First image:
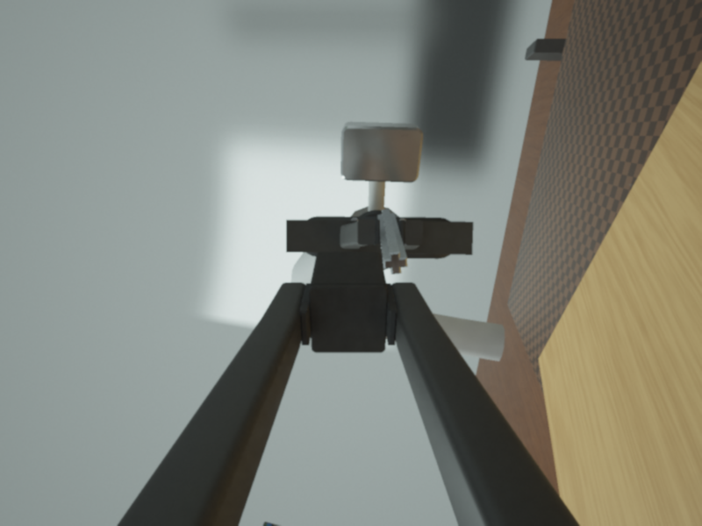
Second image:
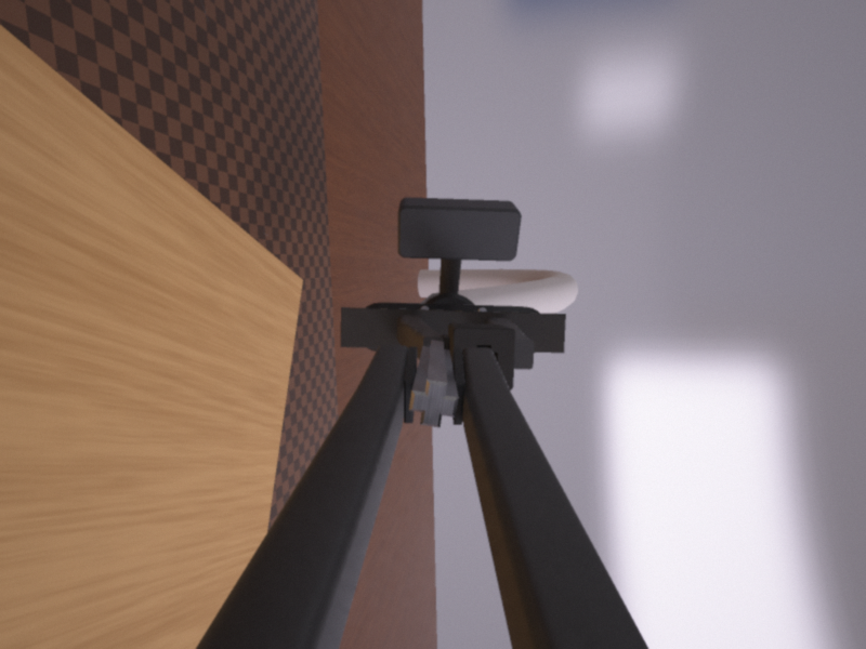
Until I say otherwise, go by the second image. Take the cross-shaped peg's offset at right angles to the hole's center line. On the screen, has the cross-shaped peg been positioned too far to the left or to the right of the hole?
It has been positioned too far to the left.
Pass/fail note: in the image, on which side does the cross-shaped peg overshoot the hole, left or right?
Left
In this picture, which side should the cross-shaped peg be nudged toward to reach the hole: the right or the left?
It should be nudged toward the right.
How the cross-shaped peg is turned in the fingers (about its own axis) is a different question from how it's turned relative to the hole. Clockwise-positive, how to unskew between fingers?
-7.3°
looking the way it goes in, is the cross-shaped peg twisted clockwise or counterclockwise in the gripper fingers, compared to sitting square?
clockwise
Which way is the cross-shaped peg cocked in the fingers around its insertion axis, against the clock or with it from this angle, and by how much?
With the clock, 7.3°
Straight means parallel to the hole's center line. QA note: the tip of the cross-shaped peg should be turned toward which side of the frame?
Left
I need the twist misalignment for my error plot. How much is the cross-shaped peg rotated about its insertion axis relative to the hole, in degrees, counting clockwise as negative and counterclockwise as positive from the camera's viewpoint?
-7.3°
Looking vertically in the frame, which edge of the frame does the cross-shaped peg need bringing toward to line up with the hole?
The bottom edge
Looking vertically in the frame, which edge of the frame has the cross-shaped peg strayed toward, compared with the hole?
The top edge
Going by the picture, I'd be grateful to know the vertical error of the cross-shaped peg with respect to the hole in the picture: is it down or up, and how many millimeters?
Up, 2.8 mm
